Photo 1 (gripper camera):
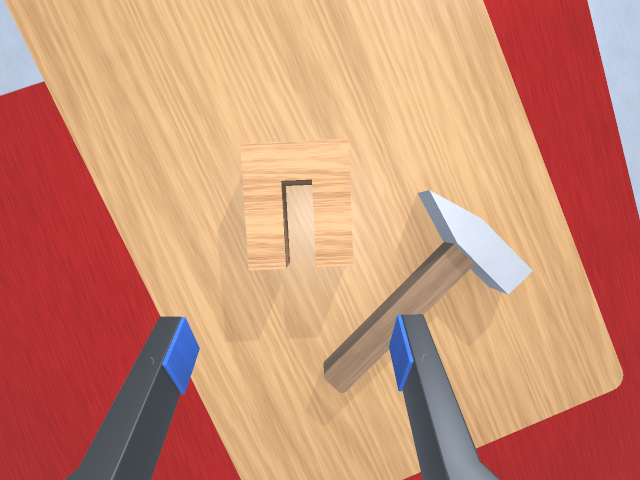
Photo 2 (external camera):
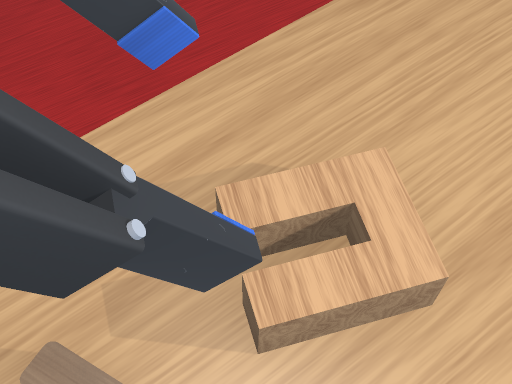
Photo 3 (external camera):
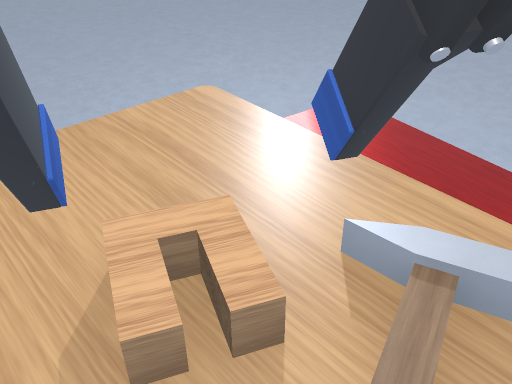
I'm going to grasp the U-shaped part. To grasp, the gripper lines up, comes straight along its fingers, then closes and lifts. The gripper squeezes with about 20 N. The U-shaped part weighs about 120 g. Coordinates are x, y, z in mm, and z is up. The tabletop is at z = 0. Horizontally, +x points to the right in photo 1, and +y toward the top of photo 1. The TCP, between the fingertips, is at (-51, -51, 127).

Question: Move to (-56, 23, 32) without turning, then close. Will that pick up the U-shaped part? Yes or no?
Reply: Yes

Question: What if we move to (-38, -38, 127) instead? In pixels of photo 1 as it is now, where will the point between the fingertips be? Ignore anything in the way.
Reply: (323, 303)

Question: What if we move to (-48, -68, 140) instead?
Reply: (297, 386)
